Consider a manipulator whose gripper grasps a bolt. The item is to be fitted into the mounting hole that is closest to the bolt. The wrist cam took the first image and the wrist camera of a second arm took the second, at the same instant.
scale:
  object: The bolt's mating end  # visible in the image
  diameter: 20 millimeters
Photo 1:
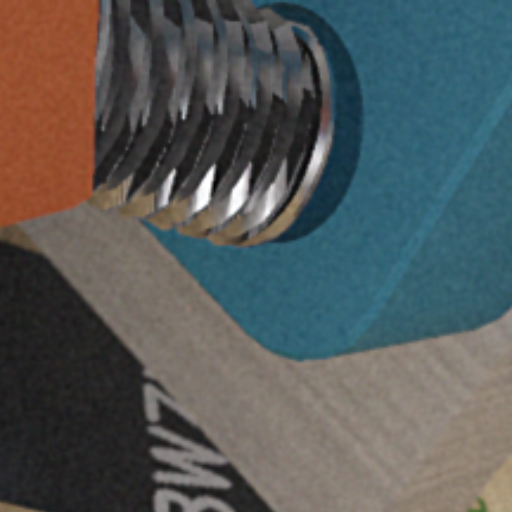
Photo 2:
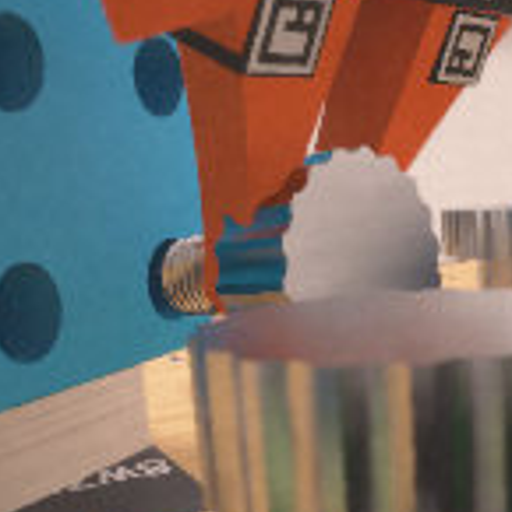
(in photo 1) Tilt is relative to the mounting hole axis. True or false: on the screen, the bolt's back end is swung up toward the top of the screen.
True

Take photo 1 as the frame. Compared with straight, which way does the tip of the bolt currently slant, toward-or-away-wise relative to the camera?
Toward the camera

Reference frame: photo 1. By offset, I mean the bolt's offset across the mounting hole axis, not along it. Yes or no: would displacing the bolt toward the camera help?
No

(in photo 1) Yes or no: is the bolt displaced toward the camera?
Yes
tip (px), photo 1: x=268, y=141
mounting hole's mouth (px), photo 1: x=273, y=127
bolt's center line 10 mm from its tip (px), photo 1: x=178, y=108
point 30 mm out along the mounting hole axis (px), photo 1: x=18, y=117
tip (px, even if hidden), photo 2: x=190, y=277
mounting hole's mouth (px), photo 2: x=172, y=279
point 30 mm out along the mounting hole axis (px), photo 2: x=277, y=279
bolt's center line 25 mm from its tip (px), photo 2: x=255, y=272
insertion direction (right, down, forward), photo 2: [-0.90, 0.02, 0.43]
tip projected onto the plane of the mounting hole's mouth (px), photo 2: x=178, y=277
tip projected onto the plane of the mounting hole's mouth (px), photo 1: x=293, y=141

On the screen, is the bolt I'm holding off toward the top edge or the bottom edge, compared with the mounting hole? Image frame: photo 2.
top

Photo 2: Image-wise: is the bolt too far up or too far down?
Too far up

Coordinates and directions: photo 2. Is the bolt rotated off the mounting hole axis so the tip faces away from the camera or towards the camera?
away
